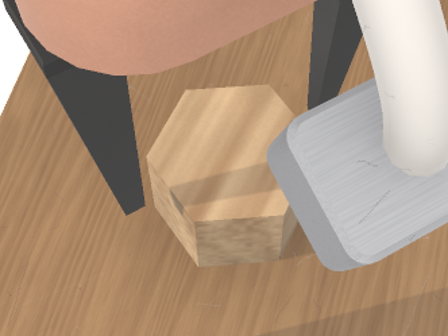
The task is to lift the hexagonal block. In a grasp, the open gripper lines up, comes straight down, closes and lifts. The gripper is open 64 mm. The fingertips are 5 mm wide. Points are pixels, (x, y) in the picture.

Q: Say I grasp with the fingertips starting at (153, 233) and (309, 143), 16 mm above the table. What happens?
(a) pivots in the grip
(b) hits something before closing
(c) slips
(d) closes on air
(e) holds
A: e
